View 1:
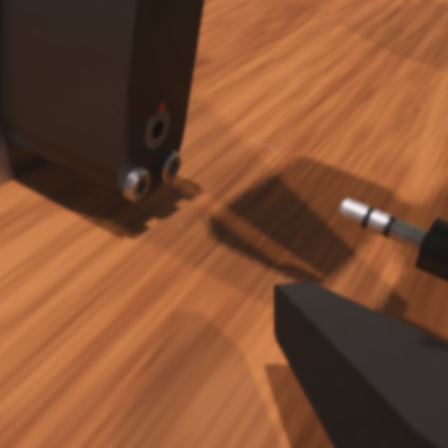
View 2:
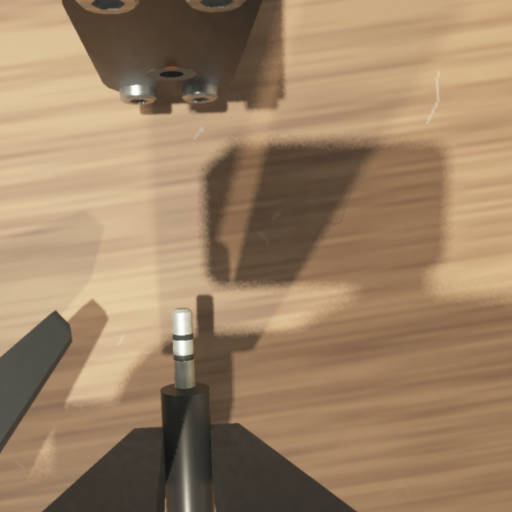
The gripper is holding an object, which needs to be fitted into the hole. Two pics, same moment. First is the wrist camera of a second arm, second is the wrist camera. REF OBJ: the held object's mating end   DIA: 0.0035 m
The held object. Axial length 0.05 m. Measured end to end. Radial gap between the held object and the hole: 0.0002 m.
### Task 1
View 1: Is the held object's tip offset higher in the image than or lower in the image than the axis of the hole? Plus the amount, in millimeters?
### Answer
0 mm
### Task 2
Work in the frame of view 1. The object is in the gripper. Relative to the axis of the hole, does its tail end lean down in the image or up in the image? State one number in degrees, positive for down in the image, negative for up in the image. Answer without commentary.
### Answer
-0.3
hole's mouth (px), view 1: (157, 129)
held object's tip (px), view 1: (341, 206)
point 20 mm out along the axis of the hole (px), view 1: (248, 168)
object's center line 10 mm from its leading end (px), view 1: (401, 231)
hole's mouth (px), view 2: (171, 74)
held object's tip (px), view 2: (181, 308)
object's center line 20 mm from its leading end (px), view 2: (186, 422)
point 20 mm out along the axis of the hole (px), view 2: (177, 203)
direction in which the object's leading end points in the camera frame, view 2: [-0.04, -0.99, -0.16]
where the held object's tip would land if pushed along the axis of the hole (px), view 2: (171, 73)
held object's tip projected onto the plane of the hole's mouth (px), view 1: (157, 129)
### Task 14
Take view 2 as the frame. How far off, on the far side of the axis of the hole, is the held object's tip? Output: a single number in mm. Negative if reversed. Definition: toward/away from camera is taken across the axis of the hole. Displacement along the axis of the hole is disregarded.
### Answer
0
